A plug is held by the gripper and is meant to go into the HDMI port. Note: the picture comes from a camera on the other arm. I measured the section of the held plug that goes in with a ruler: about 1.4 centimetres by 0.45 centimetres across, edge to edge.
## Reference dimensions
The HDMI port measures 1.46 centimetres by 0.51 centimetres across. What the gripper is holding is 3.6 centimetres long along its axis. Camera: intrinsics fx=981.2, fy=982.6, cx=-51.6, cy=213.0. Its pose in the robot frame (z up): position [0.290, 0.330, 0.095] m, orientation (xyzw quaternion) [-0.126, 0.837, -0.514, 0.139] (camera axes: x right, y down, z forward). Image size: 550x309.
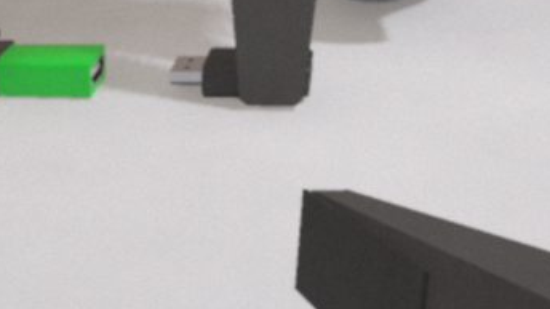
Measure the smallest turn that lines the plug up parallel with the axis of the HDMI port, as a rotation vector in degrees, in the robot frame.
[0, 0, 0]
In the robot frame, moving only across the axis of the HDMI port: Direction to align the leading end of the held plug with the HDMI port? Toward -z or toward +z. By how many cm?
0.0 cm
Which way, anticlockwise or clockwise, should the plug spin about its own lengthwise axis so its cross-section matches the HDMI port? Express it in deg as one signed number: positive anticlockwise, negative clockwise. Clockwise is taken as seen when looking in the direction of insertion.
0.0
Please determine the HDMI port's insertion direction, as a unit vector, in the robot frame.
[1.00, 0.00, 0.00]
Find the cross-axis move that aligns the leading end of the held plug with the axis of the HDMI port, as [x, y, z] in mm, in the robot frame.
[0.0, 0.0, 0.0]
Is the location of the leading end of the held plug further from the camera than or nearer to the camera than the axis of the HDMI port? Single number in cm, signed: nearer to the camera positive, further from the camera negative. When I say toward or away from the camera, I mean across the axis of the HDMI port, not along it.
0.0
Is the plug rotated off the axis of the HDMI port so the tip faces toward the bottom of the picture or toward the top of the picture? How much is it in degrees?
0.1° down
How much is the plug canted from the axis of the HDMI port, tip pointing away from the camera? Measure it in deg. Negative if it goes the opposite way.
0.2
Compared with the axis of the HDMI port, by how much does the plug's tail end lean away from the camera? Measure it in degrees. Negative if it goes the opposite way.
-0.2
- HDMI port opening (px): [97, 70]
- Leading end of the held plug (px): [173, 71]
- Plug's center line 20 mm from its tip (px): [247, 72]
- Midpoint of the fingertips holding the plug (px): [275, 87]
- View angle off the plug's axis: 81.0°
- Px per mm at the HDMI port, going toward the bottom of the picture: 3.5
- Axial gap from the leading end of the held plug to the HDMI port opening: 2.1 cm
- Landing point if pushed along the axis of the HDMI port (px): [97, 70]
